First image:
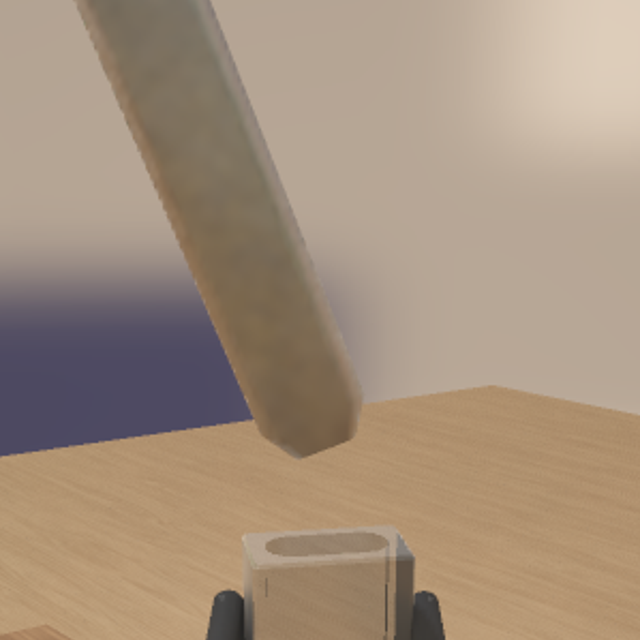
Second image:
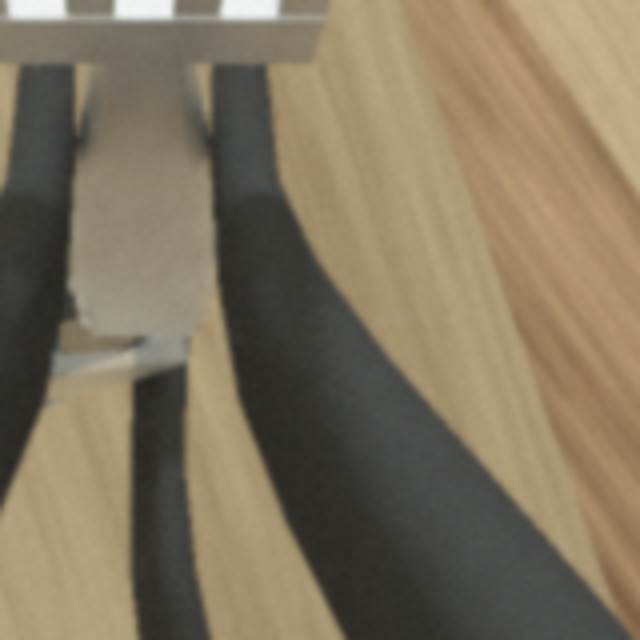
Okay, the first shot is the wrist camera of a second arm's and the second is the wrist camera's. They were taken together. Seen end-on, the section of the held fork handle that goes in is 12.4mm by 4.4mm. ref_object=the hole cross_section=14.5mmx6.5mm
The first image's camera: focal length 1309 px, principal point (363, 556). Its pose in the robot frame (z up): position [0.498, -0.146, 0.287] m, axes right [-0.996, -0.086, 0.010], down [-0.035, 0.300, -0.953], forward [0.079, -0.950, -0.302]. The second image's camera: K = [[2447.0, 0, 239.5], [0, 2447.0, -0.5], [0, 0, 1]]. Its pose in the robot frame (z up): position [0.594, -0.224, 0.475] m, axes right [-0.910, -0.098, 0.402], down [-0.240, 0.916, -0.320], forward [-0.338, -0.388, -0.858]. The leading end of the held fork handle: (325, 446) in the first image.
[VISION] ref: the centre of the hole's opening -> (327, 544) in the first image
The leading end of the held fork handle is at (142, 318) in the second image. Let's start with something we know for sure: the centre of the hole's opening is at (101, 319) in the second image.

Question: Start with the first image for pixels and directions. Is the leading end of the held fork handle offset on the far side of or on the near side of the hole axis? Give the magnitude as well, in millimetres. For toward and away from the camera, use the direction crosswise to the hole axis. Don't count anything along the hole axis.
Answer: 2 mm to the near side
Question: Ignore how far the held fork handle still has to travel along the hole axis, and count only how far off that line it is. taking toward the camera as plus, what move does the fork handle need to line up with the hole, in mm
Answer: -2 mm
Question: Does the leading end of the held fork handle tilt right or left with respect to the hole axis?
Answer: right
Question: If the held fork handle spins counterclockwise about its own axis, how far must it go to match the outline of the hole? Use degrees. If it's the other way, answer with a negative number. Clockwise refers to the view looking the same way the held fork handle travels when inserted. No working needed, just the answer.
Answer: 8
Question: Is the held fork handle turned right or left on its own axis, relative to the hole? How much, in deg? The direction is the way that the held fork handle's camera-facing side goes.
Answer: 8 degrees left
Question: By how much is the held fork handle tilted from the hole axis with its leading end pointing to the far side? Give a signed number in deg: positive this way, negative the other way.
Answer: 1
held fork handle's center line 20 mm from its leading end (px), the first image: (256, 277)
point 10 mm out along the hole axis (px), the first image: (327, 461)
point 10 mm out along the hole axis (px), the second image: (136, 306)
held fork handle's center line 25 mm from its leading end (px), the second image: (142, 280)
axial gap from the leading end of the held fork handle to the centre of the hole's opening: 12 mm
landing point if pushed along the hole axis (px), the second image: (98, 334)
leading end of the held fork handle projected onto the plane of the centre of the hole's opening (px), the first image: (325, 549)
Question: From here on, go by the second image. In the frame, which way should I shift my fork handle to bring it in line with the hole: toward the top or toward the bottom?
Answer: top
